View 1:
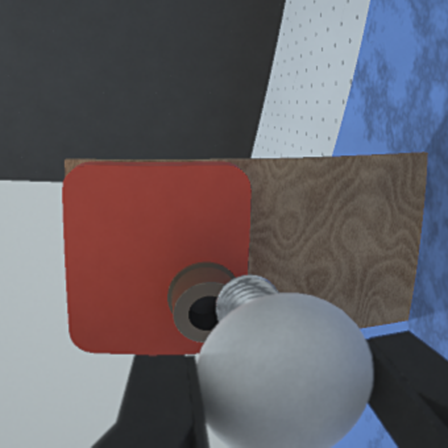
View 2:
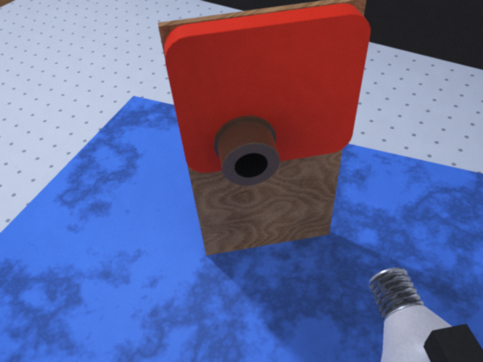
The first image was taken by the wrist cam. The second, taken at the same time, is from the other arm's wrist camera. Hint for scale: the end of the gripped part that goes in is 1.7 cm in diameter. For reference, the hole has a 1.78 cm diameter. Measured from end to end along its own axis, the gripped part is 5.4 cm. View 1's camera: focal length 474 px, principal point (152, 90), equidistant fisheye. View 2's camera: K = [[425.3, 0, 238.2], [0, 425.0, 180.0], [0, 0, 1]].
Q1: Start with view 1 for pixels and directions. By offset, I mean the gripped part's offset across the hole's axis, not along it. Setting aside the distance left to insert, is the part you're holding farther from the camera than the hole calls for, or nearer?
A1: Nearer
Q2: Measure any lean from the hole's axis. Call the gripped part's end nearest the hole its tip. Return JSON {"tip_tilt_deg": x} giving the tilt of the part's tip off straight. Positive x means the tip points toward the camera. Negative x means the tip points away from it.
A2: {"tip_tilt_deg": -1.5}
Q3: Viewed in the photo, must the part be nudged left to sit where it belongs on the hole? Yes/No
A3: Yes
